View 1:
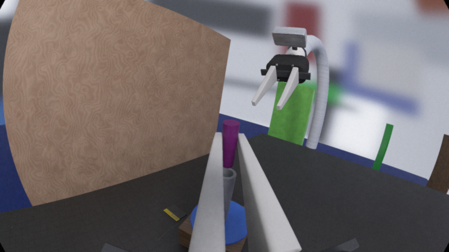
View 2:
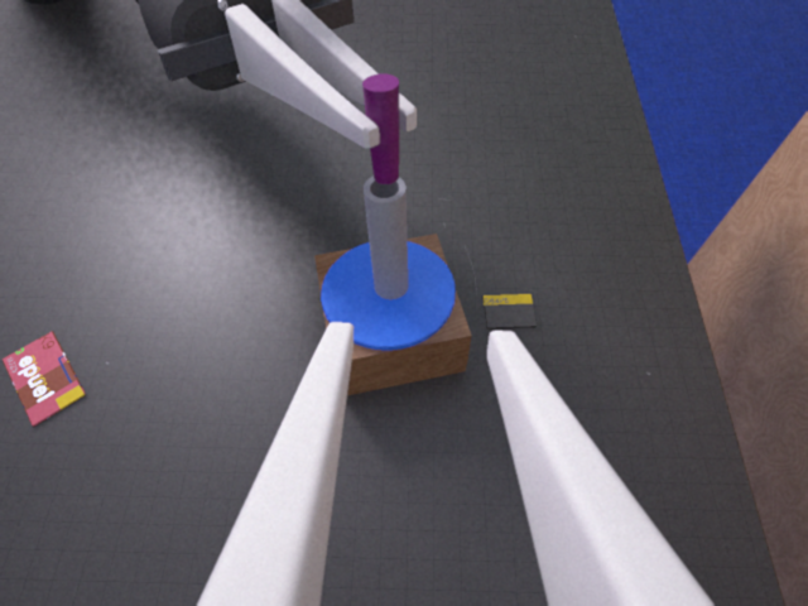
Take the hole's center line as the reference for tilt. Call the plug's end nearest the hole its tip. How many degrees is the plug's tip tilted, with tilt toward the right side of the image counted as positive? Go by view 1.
3°
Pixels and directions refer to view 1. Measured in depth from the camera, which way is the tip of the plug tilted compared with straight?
Away from the camera
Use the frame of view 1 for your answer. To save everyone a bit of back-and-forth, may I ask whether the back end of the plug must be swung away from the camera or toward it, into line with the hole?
Away
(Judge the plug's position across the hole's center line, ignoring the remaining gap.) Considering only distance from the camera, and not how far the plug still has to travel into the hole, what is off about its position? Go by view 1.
It is too far from the camera
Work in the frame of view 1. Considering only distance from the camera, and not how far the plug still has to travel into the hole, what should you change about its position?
Move it closer to the camera
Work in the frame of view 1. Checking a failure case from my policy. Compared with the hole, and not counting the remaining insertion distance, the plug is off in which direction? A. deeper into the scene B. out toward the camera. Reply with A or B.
A
